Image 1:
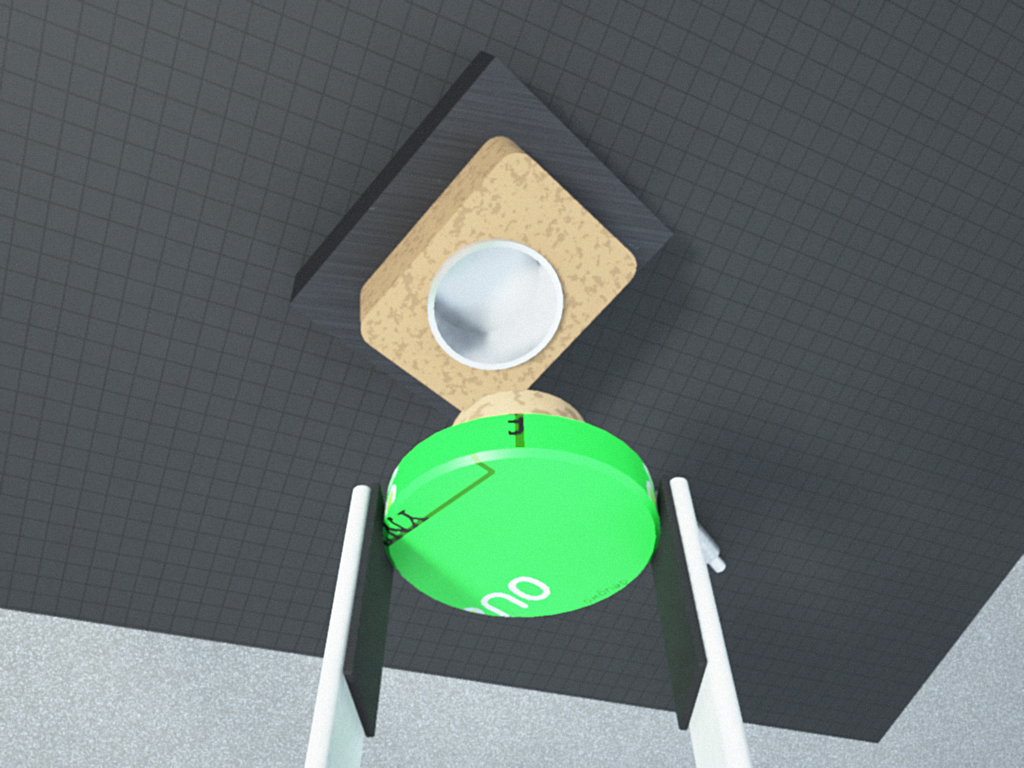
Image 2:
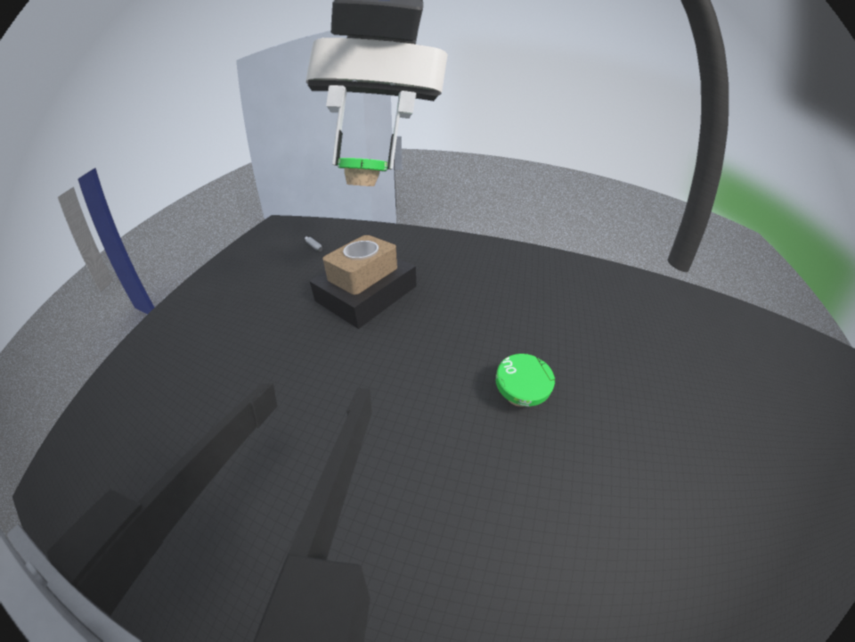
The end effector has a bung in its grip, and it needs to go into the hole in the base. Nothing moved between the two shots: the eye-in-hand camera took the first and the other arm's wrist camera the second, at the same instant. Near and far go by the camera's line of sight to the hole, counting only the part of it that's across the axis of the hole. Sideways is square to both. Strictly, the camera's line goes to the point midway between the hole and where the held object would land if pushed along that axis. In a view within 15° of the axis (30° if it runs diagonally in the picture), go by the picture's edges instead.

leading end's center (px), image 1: (518, 439)
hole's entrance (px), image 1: (496, 307)
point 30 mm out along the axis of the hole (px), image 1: (516, 353)
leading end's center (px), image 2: (360, 185)
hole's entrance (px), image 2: (360, 248)
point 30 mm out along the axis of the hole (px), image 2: (357, 222)
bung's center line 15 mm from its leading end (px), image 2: (362, 169)
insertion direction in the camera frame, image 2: [0.00, 0.74, 0.67]
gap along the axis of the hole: 0.0676 m
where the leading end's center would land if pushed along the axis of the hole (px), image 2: (367, 248)
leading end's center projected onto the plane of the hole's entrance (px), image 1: (471, 311)
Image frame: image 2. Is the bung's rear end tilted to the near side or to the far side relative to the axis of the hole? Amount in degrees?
far side, 15.3°
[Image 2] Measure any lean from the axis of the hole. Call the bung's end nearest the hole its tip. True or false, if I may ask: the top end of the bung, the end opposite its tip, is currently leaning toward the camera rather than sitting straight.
False
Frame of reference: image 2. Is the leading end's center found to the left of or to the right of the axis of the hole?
right
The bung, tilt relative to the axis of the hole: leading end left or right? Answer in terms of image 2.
left
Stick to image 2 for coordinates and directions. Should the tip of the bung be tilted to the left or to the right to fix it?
The tip should be tilted to the right.
